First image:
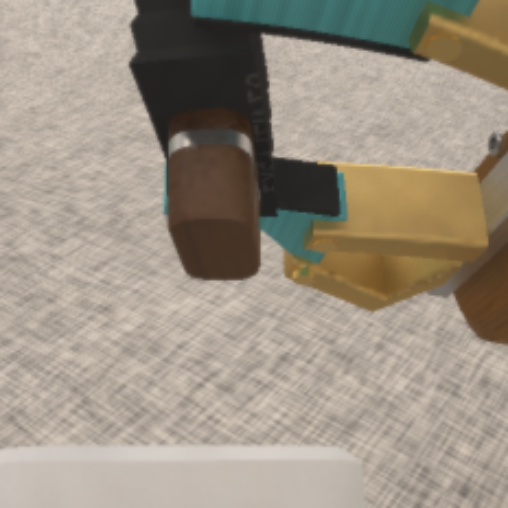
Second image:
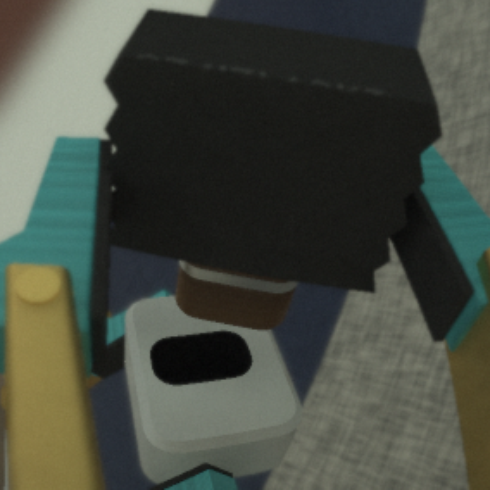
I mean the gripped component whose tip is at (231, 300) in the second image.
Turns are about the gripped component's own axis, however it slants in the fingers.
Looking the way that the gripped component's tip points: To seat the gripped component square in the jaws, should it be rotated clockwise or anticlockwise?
anticlockwise
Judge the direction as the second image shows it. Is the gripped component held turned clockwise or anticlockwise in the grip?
clockwise
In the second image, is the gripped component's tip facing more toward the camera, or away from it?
away
